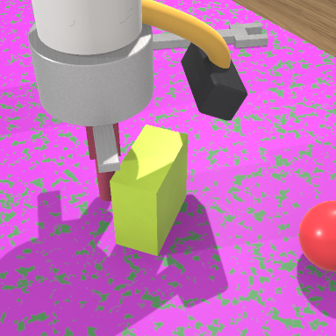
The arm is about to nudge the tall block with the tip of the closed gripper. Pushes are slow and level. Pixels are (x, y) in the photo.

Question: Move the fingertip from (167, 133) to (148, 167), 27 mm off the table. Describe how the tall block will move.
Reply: It slides, and turns counterclockwise by about 10° (seen from above).
